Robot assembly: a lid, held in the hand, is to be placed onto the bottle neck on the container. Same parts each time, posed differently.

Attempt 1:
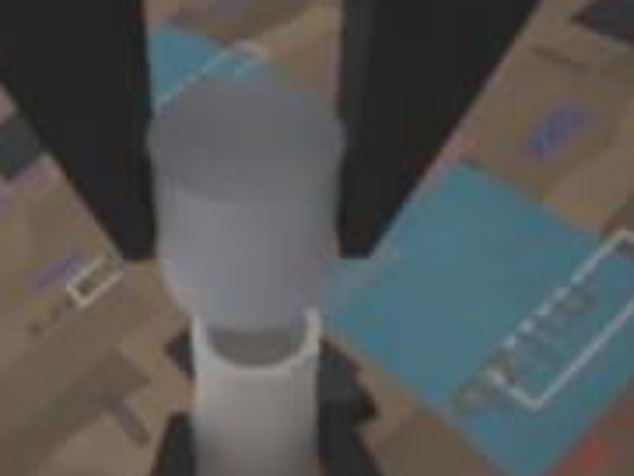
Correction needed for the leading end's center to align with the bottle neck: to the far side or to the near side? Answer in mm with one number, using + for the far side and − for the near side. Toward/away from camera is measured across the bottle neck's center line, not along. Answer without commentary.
0.7

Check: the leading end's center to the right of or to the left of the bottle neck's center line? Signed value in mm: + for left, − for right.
1.6

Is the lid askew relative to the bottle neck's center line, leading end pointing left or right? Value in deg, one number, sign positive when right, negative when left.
0

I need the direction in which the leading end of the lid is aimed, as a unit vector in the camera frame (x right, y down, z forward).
[0.01, 0.54, 0.84]

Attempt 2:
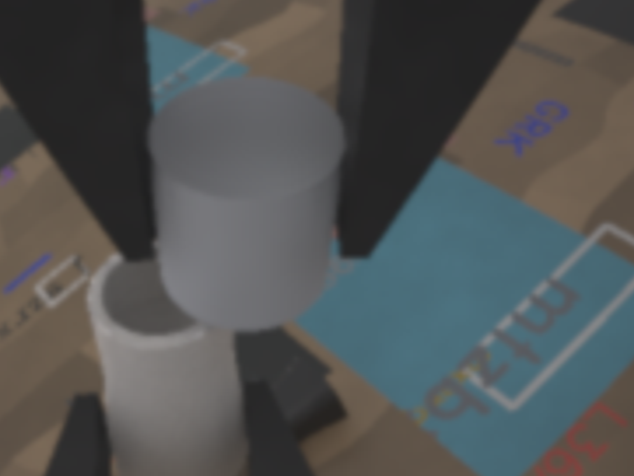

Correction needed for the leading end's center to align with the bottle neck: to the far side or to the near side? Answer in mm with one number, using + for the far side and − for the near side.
-2.7

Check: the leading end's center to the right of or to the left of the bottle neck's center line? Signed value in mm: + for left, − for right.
-13.1

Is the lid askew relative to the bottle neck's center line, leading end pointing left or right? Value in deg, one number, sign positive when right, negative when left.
-1

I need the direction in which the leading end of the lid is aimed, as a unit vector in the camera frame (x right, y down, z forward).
[0.00, 0.56, 0.83]

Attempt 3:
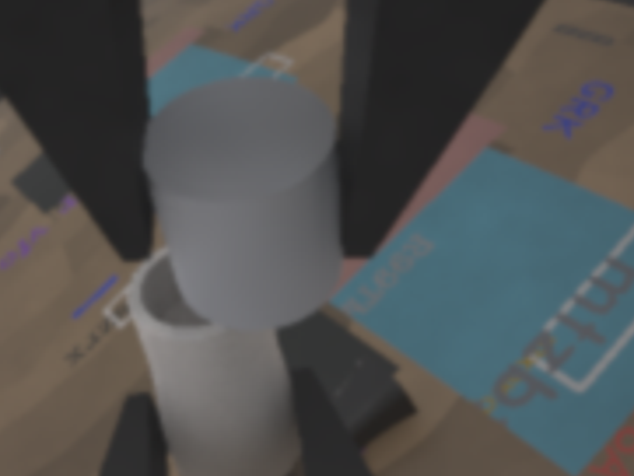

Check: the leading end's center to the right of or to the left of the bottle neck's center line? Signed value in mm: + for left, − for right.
-10.2

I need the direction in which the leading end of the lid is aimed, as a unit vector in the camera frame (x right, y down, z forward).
[0.14, 0.55, 0.82]

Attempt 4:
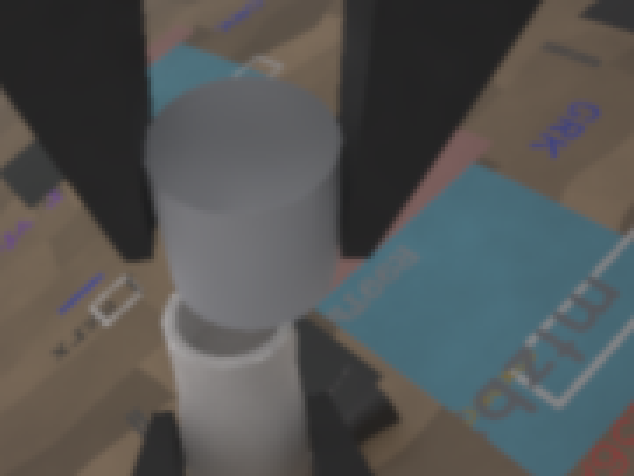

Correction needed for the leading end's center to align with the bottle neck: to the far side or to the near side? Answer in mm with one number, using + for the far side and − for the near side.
0.8

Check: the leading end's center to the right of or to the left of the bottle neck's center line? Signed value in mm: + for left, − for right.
-5.0

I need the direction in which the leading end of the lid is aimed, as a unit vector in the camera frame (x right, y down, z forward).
[0.08, 0.49, 0.87]

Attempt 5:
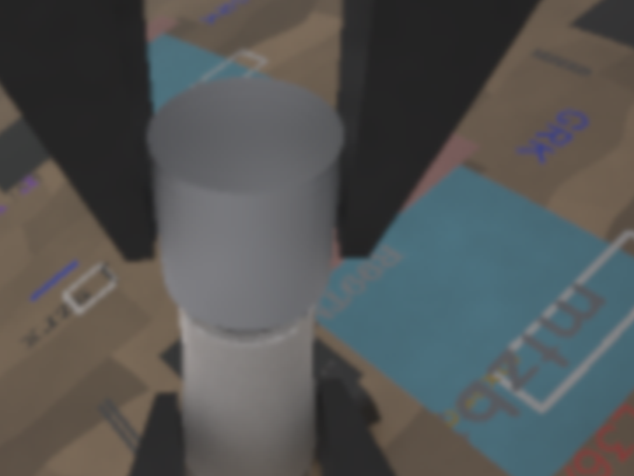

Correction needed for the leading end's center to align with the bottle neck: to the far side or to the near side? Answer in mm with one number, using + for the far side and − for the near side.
0.0

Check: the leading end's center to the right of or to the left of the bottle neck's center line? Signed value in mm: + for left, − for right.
0.0

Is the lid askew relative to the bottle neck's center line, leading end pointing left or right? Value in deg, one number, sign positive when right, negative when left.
0

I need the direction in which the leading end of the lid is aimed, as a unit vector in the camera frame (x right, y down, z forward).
[0.02, 0.59, 0.81]

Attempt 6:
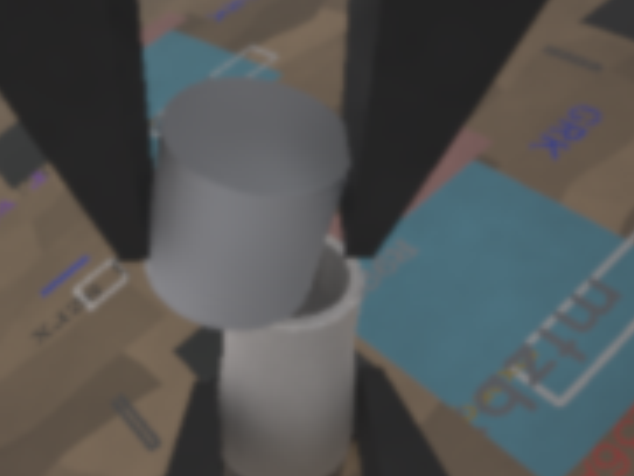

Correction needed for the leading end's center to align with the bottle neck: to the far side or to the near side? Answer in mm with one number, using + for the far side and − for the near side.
0.8

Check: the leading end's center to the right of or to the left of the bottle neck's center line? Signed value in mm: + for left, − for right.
9.8

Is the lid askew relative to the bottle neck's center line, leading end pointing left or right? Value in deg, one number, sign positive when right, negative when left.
-10

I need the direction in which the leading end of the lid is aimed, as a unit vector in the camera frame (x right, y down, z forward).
[-0.15, 0.58, 0.80]

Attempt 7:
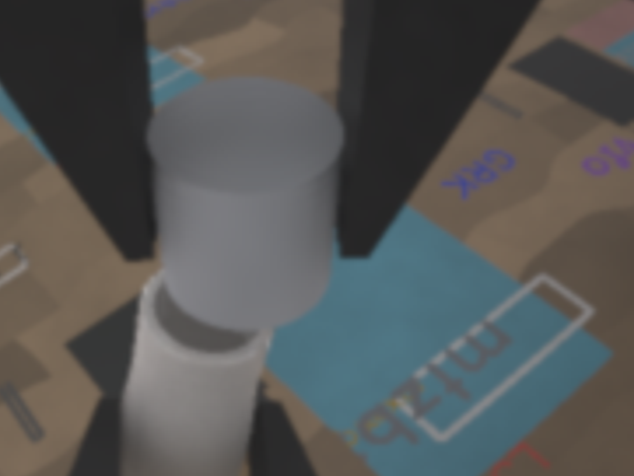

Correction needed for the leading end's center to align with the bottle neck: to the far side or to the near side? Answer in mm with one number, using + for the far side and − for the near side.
-2.0

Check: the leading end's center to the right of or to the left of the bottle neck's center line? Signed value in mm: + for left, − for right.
-4.2

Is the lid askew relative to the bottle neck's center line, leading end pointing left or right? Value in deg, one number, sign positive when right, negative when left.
10

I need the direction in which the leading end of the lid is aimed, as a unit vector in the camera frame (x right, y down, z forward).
[0.02, 0.59, 0.81]
